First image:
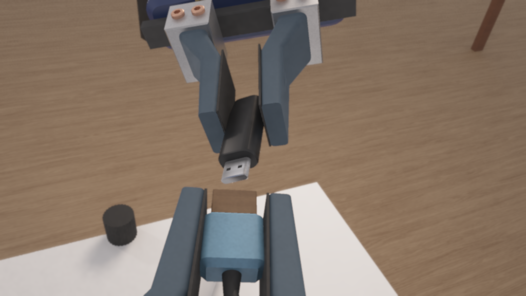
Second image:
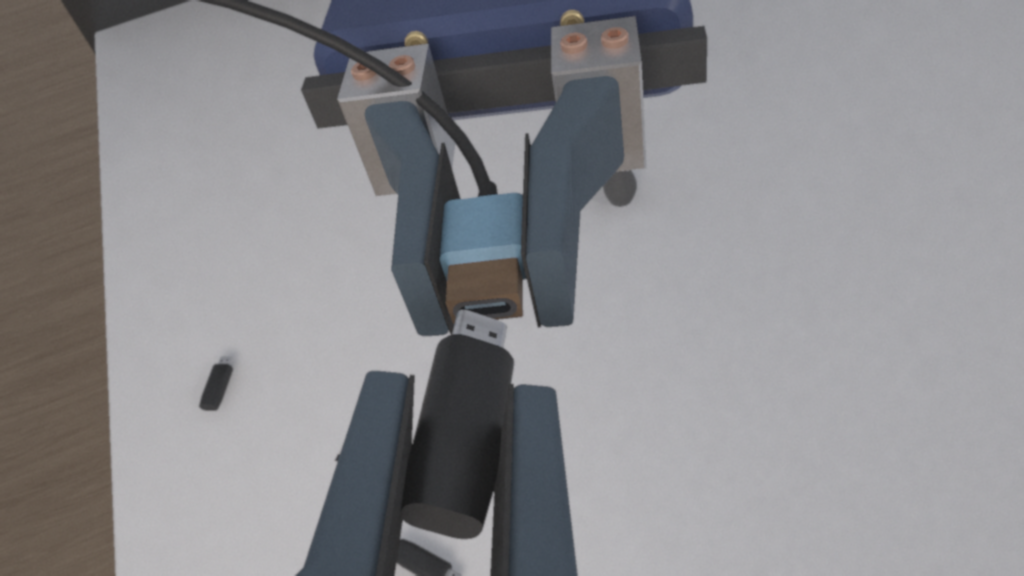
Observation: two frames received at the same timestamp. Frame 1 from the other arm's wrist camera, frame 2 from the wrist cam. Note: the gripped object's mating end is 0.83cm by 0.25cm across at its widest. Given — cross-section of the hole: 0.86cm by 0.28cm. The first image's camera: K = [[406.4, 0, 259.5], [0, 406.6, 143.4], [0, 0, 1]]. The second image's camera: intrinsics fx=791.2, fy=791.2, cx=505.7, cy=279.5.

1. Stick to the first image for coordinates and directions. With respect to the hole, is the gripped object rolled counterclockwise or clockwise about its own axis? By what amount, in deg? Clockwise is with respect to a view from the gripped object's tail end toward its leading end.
Clockwise, 29°

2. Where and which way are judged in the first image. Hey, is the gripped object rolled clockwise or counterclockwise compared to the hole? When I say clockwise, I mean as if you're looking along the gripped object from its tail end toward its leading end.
Clockwise

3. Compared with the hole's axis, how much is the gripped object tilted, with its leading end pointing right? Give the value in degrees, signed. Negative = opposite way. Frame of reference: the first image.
-7

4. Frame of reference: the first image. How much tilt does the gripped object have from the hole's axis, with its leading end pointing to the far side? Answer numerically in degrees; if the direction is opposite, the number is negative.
3

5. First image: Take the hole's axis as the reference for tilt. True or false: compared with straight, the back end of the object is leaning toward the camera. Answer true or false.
true

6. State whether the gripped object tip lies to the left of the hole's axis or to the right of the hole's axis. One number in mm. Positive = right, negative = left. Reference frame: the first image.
-0.2

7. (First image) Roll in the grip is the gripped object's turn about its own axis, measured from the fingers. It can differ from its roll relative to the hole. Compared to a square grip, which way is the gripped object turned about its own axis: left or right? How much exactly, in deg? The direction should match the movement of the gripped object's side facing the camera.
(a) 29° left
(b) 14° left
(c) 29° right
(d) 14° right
b

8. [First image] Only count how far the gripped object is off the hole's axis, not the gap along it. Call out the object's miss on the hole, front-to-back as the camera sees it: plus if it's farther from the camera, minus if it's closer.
-2.7 mm

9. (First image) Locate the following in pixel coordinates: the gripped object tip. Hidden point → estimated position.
(234, 179)

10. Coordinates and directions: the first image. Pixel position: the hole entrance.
(234, 197)

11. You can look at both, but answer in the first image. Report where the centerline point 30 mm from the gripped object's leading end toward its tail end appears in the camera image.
(247, 113)

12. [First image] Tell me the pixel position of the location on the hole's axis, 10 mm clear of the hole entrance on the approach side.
(235, 172)

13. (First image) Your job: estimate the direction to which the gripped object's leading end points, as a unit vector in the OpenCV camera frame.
[-0.10, 0.67, -0.73]

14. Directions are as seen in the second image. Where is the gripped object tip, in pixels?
(482, 319)

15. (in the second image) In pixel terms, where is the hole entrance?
(484, 309)

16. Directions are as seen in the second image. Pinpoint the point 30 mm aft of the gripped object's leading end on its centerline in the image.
(447, 491)

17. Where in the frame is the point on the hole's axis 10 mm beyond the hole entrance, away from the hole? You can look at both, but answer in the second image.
(483, 358)

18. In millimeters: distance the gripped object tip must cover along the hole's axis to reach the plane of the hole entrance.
4.4 mm

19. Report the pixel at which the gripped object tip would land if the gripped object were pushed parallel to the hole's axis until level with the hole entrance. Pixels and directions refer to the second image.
(483, 298)

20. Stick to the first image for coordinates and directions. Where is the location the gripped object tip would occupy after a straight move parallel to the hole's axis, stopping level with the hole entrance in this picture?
(234, 190)

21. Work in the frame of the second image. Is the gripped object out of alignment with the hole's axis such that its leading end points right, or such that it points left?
Right

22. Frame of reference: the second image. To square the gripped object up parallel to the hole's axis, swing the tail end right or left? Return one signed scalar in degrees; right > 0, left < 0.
7
